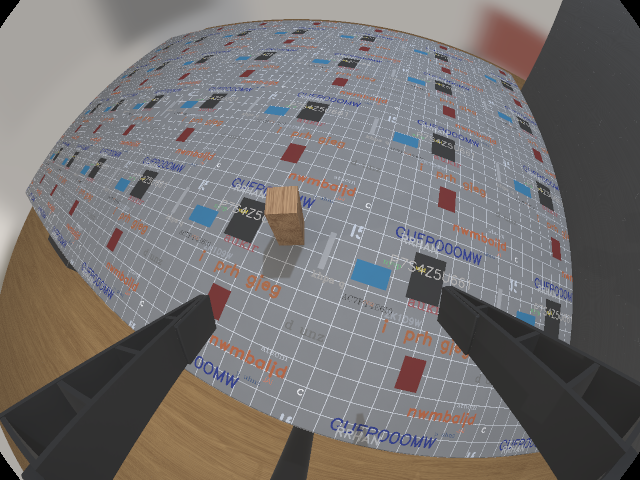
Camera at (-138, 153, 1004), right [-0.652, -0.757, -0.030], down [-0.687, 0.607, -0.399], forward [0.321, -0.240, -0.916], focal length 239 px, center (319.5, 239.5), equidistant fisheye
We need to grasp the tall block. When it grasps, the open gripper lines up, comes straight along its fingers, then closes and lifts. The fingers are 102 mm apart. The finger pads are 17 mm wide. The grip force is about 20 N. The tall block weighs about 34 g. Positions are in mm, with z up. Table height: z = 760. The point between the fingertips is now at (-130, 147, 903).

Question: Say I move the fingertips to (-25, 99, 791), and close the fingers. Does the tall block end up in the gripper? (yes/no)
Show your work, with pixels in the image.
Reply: Open fingertips: (246, 217) and (343, 213)
Their height above the table: 31 mm
Way in: clear.
The fingers overlap it by 44 mm from their tips.
Width at the pads: 27 mm
Once gripped, the pads press on it head-on.
Weight: about 34 g
Center of mass: (287, 218)
The pads can hold that.
Answer: yes

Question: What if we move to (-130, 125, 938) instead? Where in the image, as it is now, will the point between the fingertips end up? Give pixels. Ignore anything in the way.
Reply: (380, 252)

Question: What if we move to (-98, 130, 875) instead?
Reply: (312, 257)

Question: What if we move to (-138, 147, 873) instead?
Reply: (335, 329)

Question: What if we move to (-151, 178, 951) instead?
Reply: (277, 444)
